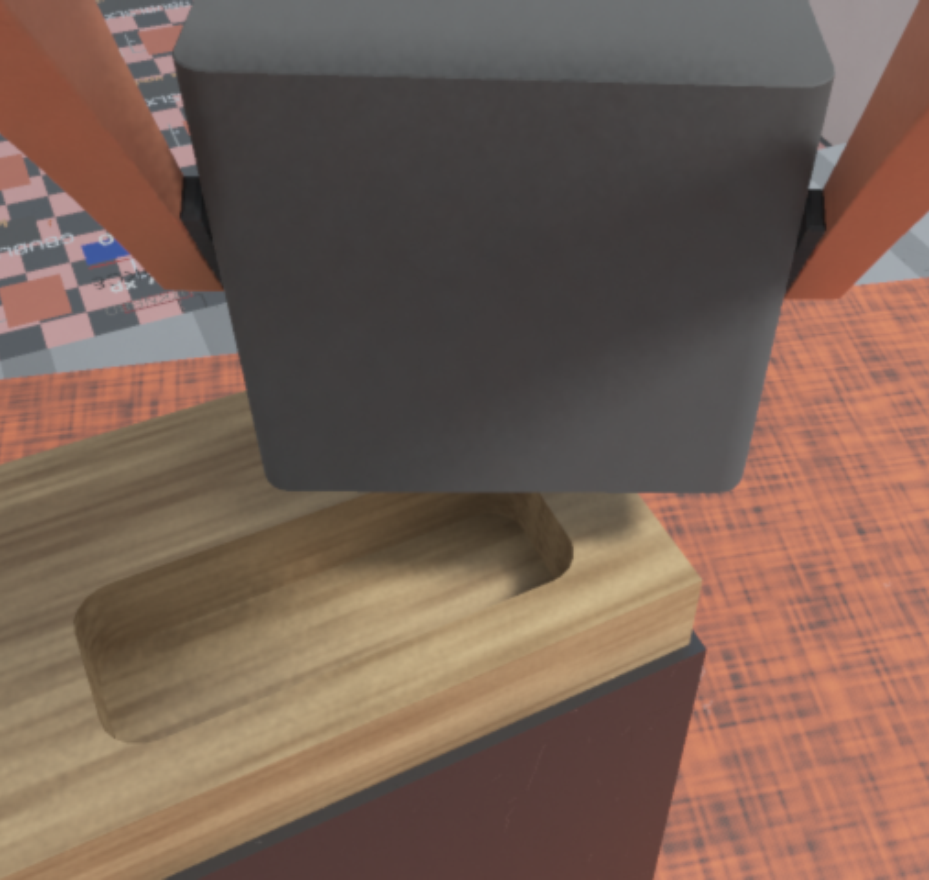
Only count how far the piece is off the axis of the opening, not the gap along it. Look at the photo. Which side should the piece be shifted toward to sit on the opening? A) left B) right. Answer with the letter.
A
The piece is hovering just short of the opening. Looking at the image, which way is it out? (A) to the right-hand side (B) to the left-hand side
A
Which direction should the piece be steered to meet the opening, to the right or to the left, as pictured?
It should be steered to the left.
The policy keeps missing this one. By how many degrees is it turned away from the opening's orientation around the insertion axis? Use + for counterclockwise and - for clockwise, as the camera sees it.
-26°
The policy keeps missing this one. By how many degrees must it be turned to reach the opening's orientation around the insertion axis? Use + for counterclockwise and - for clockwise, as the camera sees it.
26°
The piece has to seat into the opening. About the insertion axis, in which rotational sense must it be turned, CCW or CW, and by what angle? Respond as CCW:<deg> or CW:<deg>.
CCW:26
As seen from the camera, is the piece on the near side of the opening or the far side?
far
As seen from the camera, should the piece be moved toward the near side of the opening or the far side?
near
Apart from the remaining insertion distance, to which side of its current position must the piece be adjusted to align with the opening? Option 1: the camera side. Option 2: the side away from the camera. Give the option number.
1
